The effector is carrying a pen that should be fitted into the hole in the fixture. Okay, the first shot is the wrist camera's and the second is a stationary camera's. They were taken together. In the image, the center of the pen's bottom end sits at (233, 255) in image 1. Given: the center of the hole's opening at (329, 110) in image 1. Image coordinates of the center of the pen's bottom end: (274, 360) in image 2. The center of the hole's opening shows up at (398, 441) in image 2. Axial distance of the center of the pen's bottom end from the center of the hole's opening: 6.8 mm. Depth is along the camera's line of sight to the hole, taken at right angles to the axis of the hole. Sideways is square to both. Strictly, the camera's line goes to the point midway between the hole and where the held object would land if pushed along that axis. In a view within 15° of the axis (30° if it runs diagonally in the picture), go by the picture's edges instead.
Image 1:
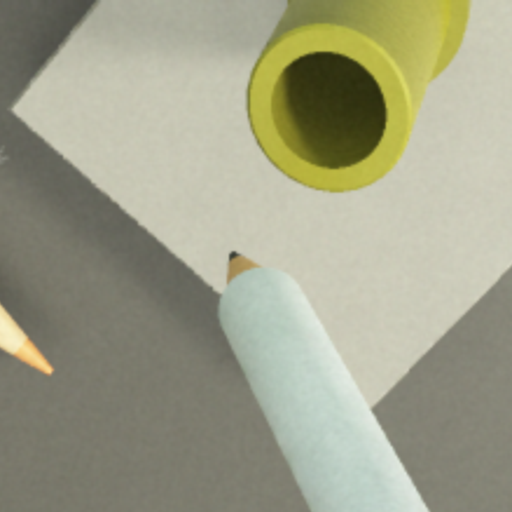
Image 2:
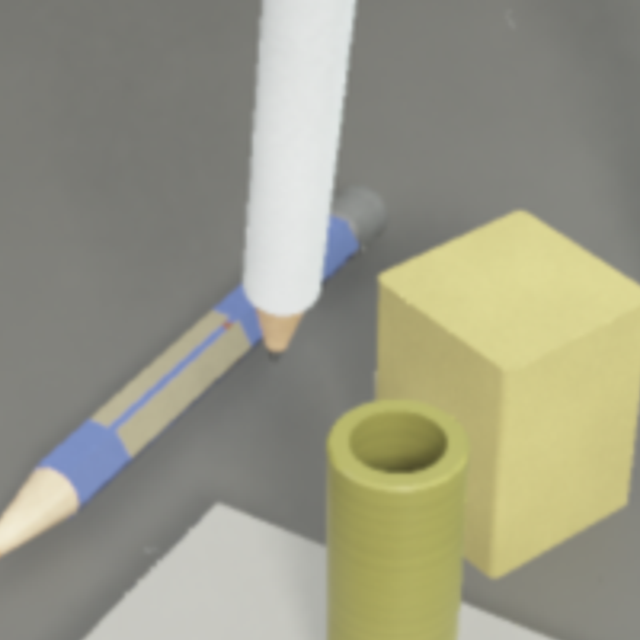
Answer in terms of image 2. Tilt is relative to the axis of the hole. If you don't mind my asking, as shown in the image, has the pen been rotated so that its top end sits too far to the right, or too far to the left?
Its top end sits 4.1° too far to the right.

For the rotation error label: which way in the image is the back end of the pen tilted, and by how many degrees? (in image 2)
Right, 4.1°

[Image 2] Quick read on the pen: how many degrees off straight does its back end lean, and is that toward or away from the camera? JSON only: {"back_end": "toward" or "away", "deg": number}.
{"back_end": "toward", "deg": 19.4}

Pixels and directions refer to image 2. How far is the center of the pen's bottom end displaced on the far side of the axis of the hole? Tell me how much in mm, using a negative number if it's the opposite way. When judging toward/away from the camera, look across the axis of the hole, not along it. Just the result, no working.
6.4

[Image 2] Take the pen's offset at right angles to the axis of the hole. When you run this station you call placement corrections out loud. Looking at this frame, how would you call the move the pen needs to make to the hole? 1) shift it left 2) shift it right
2
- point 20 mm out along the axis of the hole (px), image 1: (299, 175)
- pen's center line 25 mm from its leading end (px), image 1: (282, 348)
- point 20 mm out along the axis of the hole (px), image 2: (402, 300)
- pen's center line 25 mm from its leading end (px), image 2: (286, 230)
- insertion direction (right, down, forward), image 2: [-0.03, 0.76, 0.65]
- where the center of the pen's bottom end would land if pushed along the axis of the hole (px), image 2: (275, 406)
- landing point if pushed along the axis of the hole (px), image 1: (244, 232)
